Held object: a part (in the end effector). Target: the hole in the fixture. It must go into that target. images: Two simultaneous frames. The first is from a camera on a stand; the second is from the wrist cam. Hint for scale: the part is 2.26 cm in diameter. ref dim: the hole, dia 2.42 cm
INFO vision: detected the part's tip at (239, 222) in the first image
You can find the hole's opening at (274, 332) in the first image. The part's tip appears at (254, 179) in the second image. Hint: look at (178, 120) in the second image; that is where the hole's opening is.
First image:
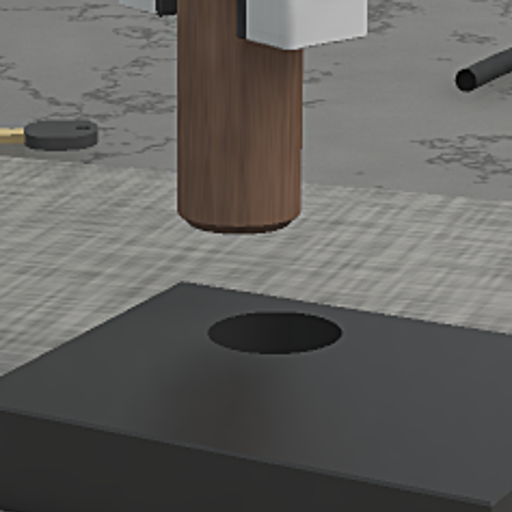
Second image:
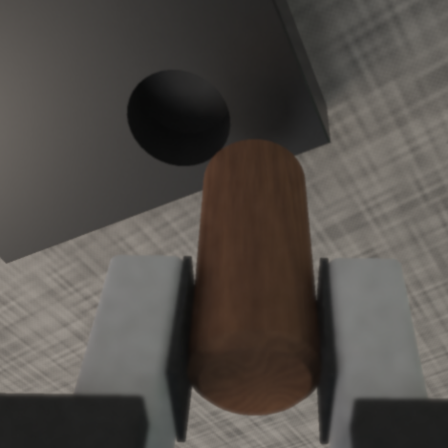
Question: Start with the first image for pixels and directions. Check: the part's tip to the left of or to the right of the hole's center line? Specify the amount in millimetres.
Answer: 6 mm left
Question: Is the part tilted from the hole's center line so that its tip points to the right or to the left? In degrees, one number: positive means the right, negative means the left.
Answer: -1
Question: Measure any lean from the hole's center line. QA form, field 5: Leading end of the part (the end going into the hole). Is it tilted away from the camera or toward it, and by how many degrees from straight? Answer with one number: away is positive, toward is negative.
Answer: -2°
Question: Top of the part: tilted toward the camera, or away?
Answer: Away
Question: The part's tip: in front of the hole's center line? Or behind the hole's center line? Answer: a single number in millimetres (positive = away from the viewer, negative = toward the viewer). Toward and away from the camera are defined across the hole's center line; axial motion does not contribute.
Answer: 18
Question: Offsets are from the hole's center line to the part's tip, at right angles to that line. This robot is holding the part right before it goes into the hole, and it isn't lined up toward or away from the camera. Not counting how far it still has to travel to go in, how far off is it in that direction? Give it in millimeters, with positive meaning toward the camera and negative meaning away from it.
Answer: -18 mm
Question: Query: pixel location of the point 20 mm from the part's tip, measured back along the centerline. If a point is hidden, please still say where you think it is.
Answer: (239, 113)
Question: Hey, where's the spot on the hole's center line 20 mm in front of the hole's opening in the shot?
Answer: (275, 224)
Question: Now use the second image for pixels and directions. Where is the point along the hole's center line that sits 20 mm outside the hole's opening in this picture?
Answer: (169, 167)
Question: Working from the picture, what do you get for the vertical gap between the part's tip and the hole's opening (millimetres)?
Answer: 15
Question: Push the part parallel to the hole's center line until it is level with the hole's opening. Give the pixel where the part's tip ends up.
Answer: (256, 144)
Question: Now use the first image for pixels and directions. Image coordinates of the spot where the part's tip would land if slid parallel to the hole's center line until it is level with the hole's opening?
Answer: (239, 302)
